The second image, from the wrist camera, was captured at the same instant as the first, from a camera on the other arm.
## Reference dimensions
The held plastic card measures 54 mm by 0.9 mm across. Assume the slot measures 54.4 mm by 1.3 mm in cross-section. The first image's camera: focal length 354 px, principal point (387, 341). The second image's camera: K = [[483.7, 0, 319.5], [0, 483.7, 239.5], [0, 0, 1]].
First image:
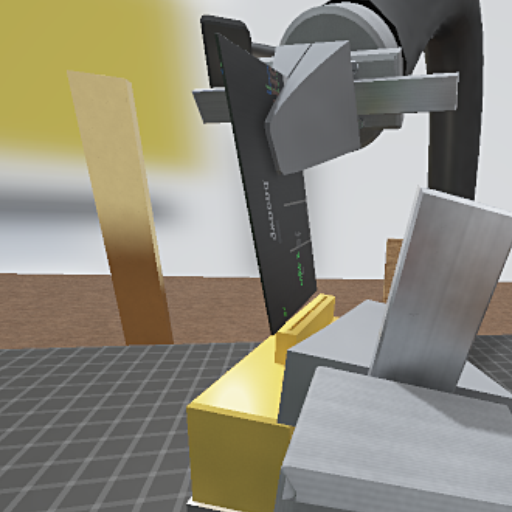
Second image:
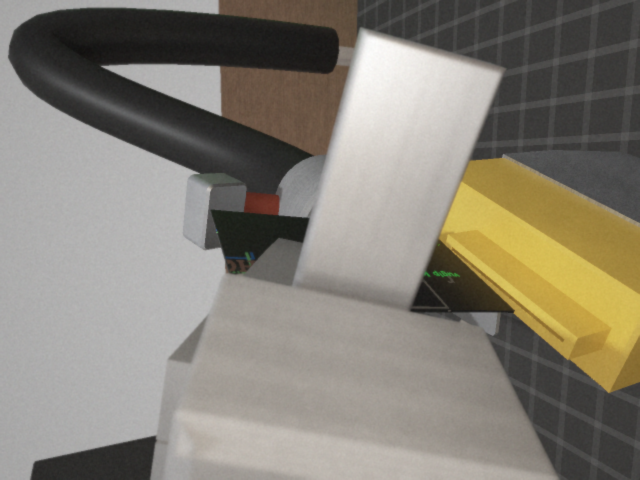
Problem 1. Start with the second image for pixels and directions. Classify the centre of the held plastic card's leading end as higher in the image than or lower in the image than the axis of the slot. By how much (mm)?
10 mm higher
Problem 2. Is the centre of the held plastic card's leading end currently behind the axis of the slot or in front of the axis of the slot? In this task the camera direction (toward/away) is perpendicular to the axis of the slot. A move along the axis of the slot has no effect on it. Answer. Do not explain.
Behind
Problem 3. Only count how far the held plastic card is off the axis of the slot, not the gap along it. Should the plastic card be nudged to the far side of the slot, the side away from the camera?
No
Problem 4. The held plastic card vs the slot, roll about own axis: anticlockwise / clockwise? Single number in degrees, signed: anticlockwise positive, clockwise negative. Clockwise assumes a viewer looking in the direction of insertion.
0
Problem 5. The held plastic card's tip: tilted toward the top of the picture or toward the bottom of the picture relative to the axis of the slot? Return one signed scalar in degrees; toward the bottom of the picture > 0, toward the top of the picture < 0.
11
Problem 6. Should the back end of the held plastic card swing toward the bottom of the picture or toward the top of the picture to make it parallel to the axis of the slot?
Down
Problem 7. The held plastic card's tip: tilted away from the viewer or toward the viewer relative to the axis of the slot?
Away
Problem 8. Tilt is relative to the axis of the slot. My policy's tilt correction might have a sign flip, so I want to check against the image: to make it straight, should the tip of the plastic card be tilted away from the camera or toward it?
The tip should be tilted toward the camera.
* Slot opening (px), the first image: (310, 310)
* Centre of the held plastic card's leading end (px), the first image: (297, 310)
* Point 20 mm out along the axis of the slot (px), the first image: (314, 268)
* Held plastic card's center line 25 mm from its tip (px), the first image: (289, 251)
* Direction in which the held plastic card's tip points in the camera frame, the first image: [0.03, 0.90, 0.43]
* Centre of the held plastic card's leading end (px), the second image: (465, 265)
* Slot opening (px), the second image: (499, 288)
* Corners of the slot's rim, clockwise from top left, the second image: (453, 248), (560, 337), (559, 340), (452, 250)
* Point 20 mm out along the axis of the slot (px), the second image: (451, 298)
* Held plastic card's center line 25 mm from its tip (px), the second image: (405, 261)
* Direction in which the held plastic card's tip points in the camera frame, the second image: [0.92, 0.06, 0.40]
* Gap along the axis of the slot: 4 mm
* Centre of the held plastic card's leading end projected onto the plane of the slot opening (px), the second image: (474, 263)
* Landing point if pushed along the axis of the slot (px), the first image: (297, 319)
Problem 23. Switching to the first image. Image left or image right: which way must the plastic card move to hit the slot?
Image right
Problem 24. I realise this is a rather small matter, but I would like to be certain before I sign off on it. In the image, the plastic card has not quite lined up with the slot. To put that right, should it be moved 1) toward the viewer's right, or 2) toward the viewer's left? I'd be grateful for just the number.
1
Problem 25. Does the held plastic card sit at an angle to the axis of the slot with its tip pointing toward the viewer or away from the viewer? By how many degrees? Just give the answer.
1 deg away
